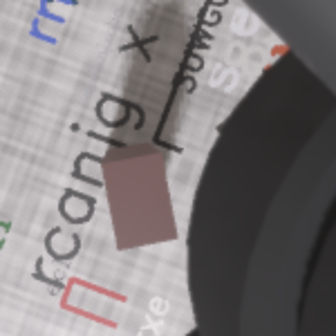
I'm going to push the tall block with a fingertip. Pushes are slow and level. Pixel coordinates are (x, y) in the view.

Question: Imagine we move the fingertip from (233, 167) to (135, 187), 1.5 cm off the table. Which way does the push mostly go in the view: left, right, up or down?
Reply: left

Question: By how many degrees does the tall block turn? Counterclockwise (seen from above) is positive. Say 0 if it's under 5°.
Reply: -47
